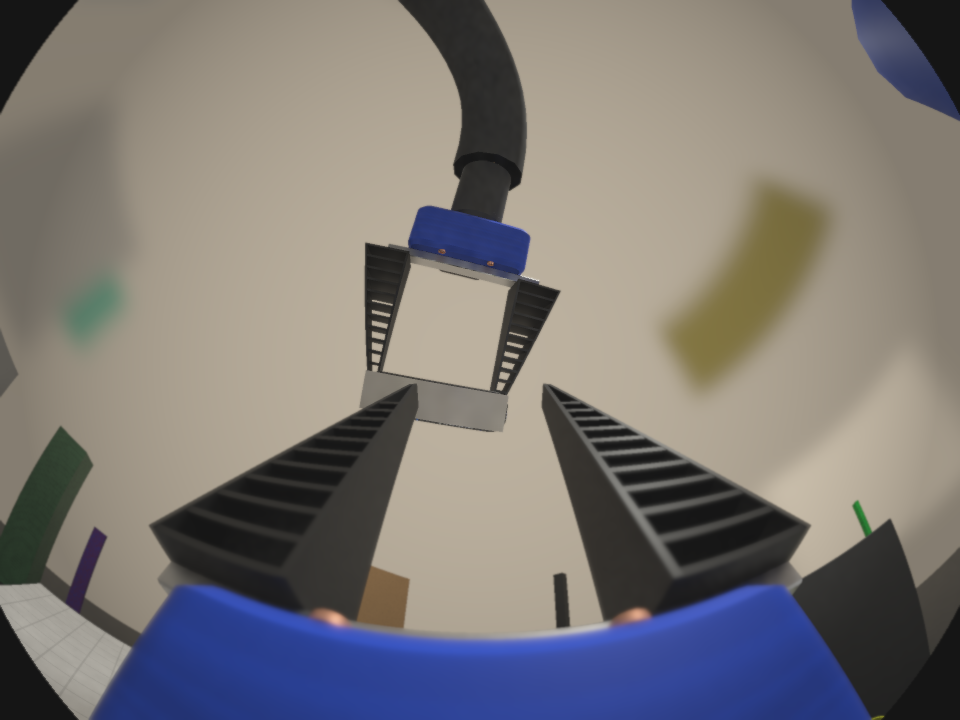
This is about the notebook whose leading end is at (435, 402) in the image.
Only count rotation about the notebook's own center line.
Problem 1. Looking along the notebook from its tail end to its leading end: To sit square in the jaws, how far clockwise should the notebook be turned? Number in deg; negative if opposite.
-2
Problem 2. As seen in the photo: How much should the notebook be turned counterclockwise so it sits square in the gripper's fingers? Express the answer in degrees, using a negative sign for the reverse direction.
-2
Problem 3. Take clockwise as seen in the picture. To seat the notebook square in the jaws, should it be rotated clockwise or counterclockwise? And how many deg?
2° clockwise
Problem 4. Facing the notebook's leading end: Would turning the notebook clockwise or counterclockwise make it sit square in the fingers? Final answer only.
clockwise
